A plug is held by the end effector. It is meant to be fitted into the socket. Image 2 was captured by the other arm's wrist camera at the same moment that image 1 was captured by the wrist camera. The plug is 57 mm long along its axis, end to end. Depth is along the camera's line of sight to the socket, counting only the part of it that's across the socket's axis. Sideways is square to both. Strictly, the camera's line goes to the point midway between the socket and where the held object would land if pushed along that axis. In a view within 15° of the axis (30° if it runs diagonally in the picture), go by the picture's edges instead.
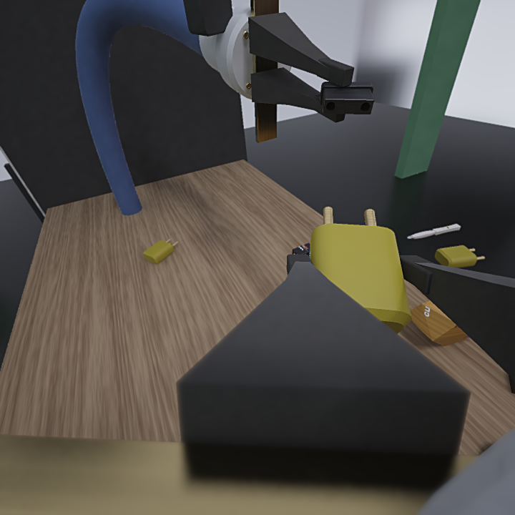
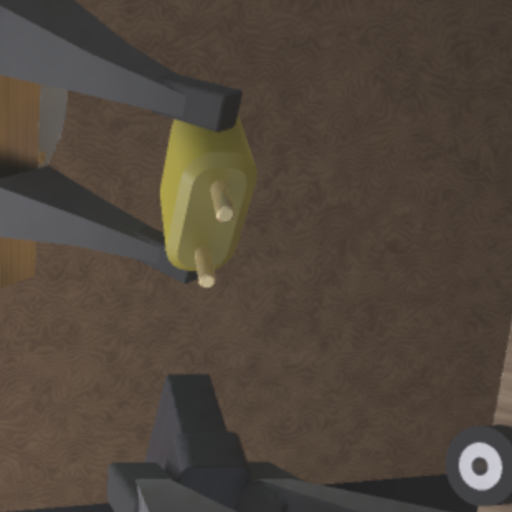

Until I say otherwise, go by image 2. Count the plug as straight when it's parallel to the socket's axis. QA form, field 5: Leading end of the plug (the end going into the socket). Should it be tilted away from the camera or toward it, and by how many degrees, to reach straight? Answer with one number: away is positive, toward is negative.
3°

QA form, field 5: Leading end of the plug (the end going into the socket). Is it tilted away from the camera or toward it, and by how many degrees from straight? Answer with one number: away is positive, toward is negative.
-3°

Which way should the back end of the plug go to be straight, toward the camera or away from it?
Toward the camera, by 3°.

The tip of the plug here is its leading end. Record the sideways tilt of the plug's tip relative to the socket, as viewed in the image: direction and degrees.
Left, 5°

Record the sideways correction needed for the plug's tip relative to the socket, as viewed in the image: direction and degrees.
Right, 5°

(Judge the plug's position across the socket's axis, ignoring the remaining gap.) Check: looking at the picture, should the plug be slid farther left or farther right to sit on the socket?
Farther left
